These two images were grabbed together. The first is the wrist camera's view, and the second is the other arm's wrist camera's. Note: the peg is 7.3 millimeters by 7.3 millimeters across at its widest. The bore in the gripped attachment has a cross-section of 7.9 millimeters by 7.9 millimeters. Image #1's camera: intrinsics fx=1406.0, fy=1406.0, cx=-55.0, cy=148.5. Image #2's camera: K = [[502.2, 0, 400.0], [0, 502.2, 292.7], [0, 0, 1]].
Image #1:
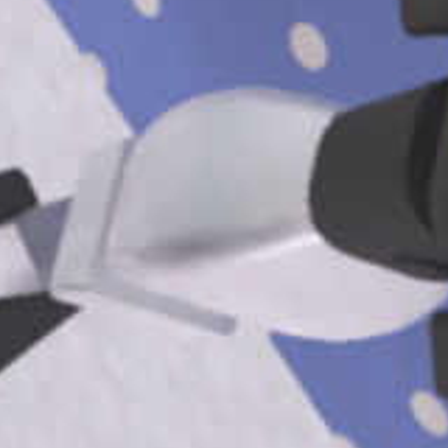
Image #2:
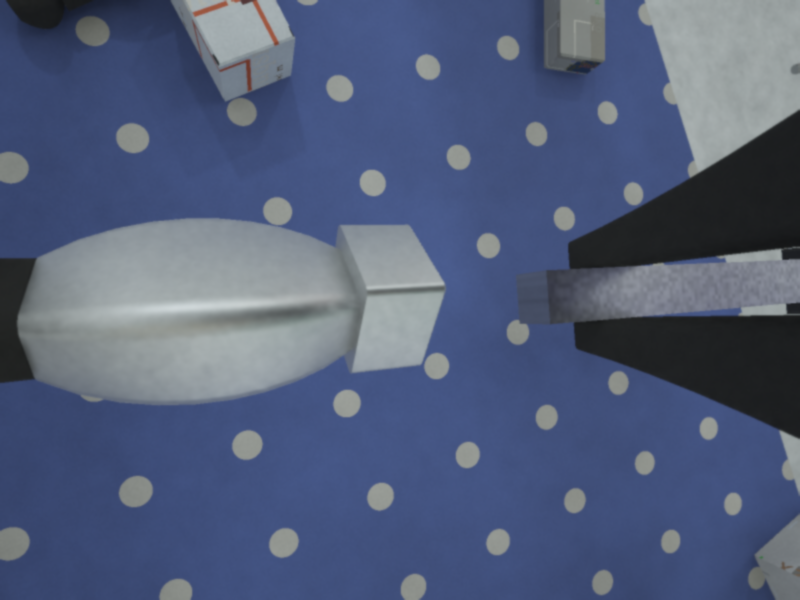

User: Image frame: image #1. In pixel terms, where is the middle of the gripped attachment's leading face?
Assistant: (134, 244)

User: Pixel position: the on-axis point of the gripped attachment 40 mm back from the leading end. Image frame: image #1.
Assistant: (396, 195)

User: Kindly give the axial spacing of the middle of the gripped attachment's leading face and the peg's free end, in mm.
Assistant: 18.0 mm

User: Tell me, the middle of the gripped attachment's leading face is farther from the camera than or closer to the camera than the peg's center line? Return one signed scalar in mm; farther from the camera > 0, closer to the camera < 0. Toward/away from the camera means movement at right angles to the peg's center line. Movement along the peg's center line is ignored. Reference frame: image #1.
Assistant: -0.5

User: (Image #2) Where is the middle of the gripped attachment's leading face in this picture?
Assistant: (415, 294)

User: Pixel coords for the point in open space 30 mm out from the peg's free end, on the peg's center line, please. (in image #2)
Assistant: (321, 312)

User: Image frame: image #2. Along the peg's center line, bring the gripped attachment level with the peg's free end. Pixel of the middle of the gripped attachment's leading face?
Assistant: (535, 287)

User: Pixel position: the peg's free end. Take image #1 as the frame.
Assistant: (60, 241)

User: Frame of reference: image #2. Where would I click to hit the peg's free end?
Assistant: (532, 298)

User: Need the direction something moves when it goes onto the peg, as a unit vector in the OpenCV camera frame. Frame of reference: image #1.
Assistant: [-0.29, 0.14, 0.95]

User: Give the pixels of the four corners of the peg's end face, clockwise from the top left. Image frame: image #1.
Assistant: (13, 223), (75, 193), (106, 259), (45, 290)

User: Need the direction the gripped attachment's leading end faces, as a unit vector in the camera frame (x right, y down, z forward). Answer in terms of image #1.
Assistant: [-0.26, 0.14, 0.95]

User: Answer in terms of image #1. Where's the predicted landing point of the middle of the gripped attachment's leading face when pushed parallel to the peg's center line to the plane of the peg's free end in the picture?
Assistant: (59, 258)

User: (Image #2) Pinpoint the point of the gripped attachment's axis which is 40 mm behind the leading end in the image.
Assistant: (40, 317)

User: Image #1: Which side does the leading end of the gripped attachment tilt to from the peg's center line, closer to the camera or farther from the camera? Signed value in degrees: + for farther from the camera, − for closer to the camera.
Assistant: 1

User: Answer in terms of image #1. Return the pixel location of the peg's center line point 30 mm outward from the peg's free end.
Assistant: (197, 211)

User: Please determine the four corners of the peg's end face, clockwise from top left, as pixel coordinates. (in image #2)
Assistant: (515, 274), (546, 270), (550, 324), (519, 323)

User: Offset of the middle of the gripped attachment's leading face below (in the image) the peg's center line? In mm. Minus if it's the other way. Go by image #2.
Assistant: -1.5

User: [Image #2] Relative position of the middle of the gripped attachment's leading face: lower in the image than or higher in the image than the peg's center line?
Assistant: higher
